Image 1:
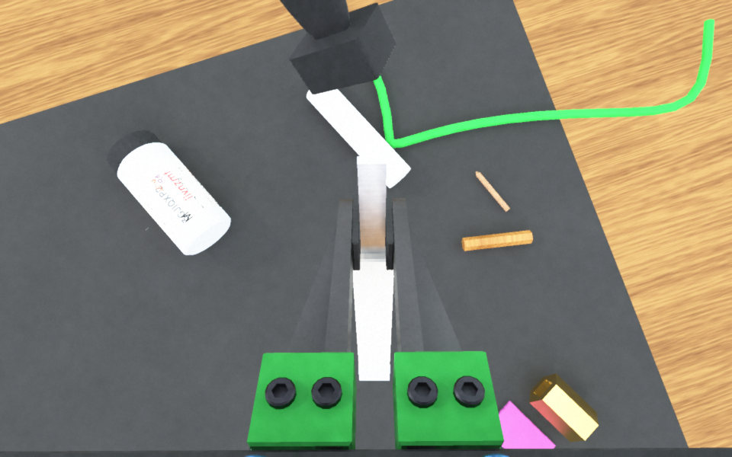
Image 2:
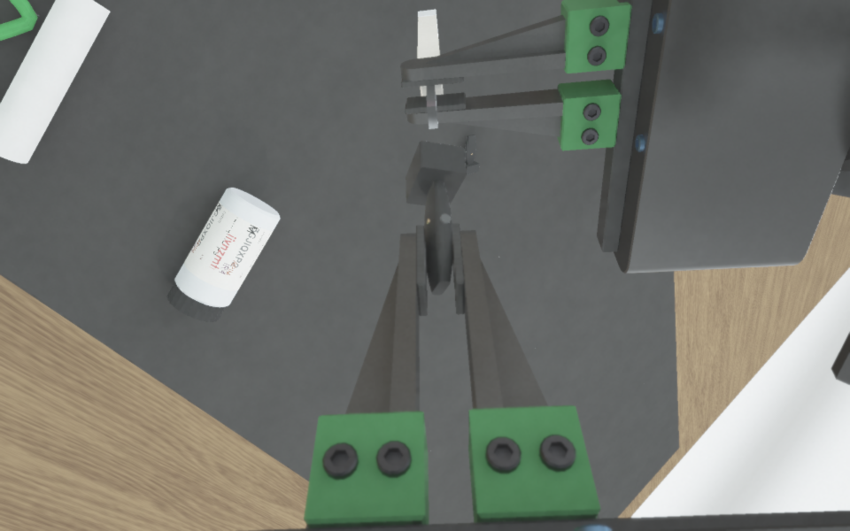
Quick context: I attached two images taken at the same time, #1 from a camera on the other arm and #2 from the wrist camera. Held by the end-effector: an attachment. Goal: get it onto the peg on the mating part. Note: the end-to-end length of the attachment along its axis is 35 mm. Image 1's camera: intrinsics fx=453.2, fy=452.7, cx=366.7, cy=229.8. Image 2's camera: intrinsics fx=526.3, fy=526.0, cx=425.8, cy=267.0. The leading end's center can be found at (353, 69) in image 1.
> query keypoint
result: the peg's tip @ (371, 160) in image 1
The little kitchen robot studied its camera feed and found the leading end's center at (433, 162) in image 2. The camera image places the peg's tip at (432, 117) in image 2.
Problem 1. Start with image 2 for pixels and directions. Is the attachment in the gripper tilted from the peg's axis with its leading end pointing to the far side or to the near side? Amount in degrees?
Near side, 26 degrees
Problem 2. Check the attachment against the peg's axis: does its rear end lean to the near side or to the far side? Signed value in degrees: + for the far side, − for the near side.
26
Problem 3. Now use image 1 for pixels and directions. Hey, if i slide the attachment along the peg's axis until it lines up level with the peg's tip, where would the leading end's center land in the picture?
(357, 159)
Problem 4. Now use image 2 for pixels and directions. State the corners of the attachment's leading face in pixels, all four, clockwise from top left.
(419, 139), (465, 146), (446, 183), (404, 177)
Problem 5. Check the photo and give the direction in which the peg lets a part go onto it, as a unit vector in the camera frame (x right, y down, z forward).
[-0.01, -0.61, 0.79]
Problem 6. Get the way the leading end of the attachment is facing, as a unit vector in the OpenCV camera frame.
[-0.04, -0.89, 0.45]
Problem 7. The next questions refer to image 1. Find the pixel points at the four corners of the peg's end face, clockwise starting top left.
(357, 156), (386, 156), (386, 163), (357, 164)
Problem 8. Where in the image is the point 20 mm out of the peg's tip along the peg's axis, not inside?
(371, 78)
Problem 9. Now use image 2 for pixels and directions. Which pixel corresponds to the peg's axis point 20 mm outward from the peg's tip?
(433, 147)
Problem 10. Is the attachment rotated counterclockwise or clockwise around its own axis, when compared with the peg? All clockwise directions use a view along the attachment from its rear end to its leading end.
Clockwise
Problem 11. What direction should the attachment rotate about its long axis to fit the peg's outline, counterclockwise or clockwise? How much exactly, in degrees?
Counterclockwise, 21 degrees
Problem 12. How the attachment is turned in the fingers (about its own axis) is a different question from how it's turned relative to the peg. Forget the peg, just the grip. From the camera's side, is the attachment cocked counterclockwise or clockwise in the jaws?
clockwise
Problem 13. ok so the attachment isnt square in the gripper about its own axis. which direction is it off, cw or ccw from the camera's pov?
cw
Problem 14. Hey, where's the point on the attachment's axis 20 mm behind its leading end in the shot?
(437, 230)
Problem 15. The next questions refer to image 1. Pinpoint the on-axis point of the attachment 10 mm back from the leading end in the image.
(327, 21)
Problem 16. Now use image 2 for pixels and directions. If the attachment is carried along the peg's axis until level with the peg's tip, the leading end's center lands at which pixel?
(432, 128)
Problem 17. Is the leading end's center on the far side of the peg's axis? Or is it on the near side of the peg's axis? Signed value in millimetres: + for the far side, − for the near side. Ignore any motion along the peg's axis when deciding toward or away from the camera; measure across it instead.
3.2
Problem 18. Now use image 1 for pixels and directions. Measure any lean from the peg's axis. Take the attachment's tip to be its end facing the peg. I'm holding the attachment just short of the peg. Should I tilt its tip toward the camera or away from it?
Away from the camera.
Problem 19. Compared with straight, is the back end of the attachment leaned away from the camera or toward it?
Away from the camera
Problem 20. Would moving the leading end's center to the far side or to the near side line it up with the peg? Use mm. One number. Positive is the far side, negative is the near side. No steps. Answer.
-0.4
